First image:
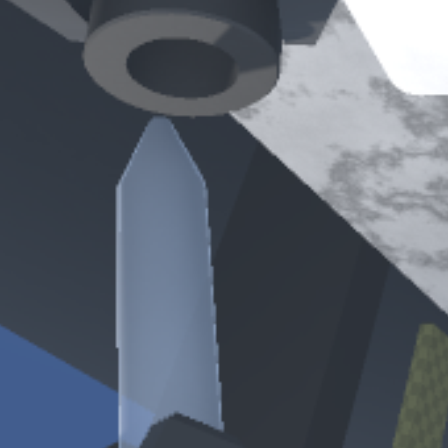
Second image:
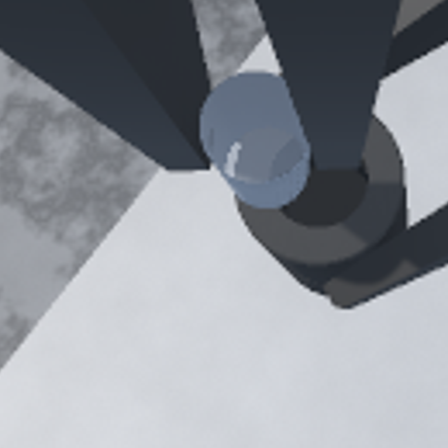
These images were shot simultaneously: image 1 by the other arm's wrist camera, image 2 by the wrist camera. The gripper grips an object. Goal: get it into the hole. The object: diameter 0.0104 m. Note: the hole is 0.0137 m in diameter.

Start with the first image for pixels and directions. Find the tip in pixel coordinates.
[159, 122]
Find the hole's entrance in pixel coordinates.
[182, 69]
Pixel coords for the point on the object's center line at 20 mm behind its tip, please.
[165, 273]
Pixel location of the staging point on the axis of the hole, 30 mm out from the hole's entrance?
[156, 310]
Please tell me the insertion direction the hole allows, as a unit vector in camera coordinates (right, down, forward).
[0.00, -0.83, 0.56]
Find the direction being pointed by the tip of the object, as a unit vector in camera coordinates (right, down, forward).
[-0.14, -0.80, 0.58]
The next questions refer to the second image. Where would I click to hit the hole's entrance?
[318, 178]
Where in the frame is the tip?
[268, 174]
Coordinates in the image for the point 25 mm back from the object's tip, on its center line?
[263, 155]
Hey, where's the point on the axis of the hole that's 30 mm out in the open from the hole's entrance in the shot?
[296, 130]
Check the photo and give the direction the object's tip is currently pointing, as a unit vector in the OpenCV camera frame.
[-0.11, 0.10, 0.99]
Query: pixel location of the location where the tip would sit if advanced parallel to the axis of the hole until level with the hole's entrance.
[272, 180]
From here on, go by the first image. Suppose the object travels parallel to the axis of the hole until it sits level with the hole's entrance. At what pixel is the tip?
[163, 92]
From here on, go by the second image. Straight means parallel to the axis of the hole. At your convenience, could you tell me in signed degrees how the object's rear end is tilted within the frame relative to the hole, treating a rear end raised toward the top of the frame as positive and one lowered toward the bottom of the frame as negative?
-6°
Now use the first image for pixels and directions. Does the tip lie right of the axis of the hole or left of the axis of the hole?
left
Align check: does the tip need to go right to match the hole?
yes
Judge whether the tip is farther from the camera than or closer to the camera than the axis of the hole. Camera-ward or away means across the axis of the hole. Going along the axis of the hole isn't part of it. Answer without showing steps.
farther
